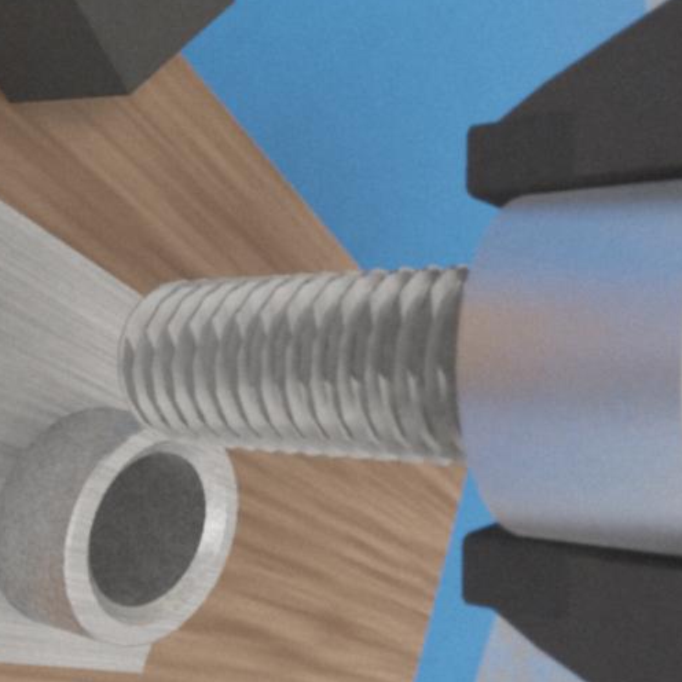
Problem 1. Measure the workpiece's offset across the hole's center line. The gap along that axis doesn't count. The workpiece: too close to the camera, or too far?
Too close

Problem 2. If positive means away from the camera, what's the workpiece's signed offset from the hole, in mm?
-10.9 mm

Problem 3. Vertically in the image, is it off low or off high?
High

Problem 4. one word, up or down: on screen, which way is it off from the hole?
up

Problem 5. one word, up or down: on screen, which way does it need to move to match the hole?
down

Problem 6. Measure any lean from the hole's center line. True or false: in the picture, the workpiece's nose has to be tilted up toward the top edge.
True

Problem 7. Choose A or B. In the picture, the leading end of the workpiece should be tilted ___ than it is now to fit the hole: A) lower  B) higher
B

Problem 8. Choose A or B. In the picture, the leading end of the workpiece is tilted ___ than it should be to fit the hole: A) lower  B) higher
A

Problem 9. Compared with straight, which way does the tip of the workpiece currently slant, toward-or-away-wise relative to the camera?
Away from the camera

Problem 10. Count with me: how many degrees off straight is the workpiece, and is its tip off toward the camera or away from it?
6 degrees, away from the camera.

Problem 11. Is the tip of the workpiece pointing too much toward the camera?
No
